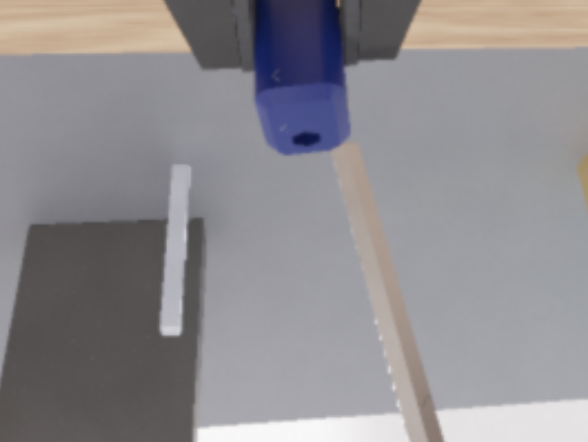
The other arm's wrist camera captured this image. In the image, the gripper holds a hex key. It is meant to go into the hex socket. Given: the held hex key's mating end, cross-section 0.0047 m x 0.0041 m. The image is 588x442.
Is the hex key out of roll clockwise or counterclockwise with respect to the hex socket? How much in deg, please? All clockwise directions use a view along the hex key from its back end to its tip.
Hard to tell from this view: probably between 14° clockwise and 19° counterclockwise. I'd look again from closer, or from another side.
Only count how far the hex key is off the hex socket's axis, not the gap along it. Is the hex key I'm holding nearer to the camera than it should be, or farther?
It's nearer than it should be.
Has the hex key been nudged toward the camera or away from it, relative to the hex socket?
Toward it
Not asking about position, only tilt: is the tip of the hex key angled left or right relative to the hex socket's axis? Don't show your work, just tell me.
Left
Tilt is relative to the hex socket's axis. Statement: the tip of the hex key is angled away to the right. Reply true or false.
false
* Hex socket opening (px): (306, 139)
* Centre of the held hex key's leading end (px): (344, 148)
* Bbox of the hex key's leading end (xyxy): [330, 141, 358, 155]
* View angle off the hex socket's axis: 62°
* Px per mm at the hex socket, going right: 6.3
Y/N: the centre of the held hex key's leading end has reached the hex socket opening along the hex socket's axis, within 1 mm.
No
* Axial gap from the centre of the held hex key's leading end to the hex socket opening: 5.7 mm
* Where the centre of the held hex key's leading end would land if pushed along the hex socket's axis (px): (341, 114)
